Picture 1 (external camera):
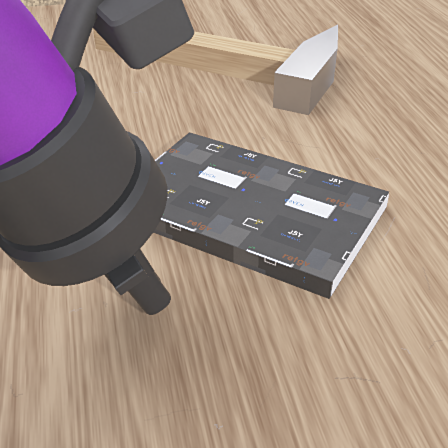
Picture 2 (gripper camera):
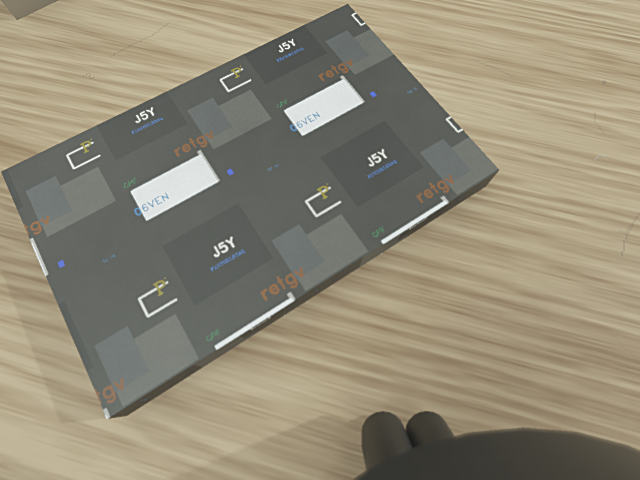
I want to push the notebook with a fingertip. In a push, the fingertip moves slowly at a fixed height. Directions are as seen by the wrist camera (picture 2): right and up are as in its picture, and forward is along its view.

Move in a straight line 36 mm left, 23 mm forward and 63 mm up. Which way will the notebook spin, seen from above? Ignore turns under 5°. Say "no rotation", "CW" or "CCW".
no rotation
